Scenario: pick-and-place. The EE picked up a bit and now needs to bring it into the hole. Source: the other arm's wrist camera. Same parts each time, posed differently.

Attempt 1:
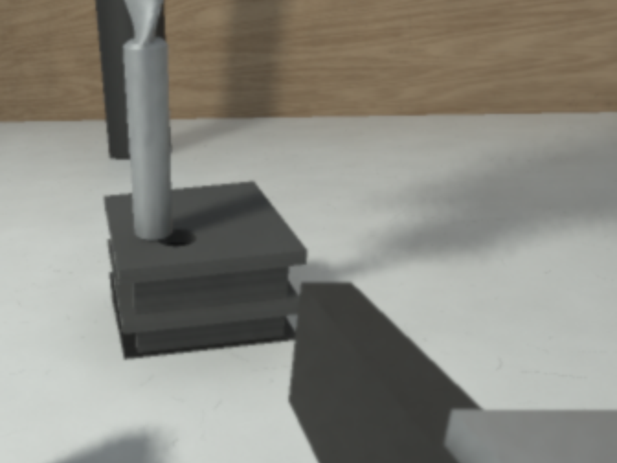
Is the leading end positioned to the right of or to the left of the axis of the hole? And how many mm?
6 mm left
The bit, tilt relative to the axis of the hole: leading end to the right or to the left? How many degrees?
0 degrees

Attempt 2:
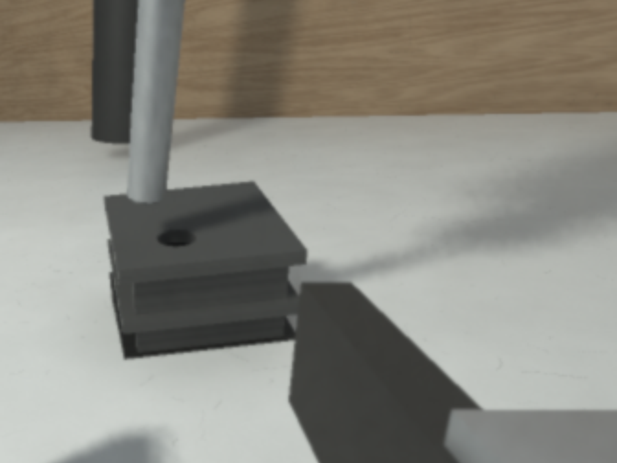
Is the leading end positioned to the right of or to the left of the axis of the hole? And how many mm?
7 mm left
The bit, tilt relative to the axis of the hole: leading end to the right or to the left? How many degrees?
7 degrees left

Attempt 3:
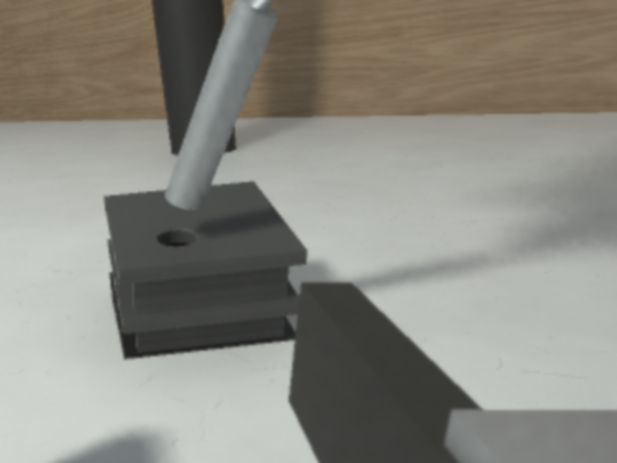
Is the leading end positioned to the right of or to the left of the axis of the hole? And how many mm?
2 mm right
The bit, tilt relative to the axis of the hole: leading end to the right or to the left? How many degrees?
20 degrees left

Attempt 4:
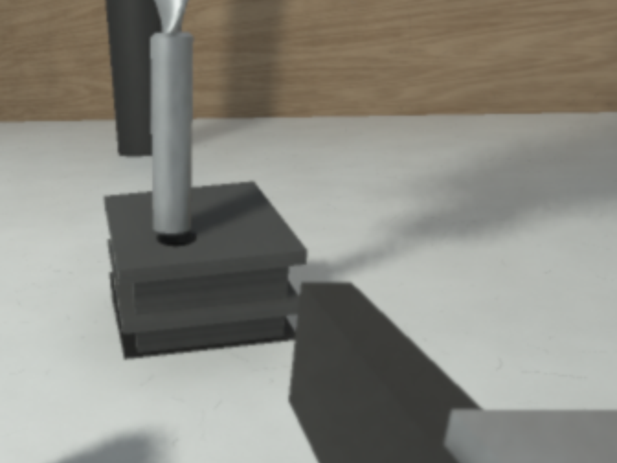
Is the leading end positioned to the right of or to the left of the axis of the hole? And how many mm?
1 mm left
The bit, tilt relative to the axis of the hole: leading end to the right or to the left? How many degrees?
1 degree left

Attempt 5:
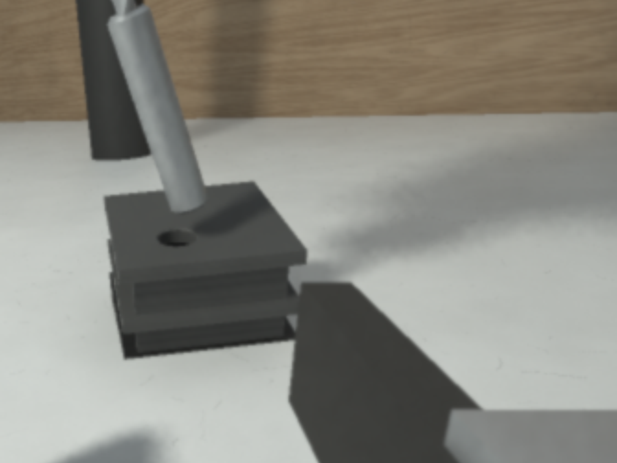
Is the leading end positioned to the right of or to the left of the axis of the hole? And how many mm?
4 mm right
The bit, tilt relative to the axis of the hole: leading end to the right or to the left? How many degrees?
16 degrees right

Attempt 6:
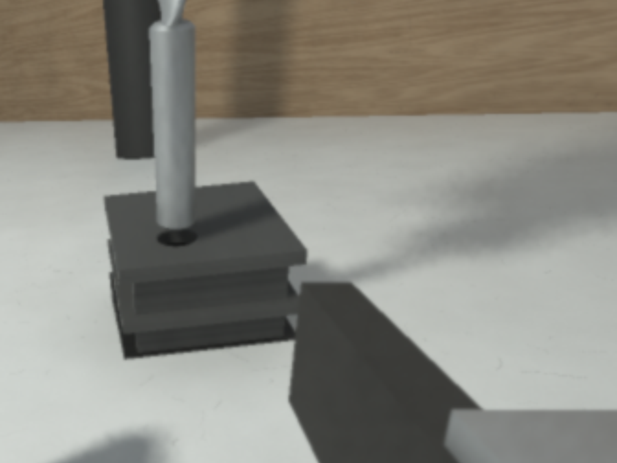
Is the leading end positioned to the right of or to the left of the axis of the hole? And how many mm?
0 mm
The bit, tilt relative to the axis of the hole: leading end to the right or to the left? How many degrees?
0 degrees

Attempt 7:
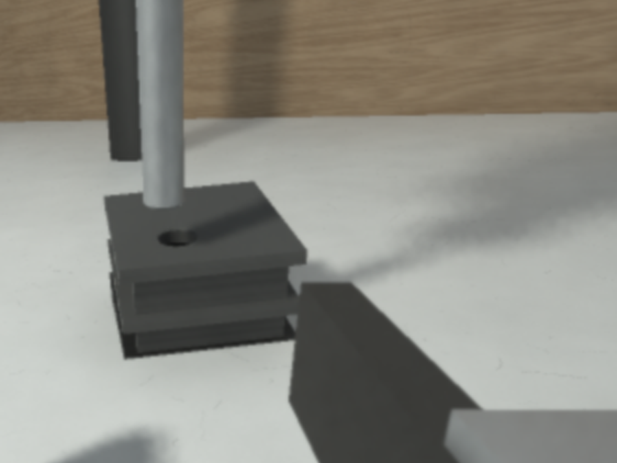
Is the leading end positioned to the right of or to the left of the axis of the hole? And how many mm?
3 mm left
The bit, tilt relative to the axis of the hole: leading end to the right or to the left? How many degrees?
1 degree left

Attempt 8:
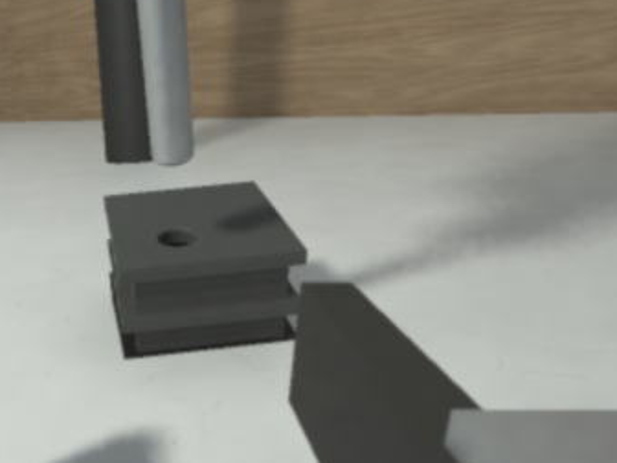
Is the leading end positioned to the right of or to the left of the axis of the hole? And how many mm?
0 mm
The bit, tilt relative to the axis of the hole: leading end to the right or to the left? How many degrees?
3 degrees right
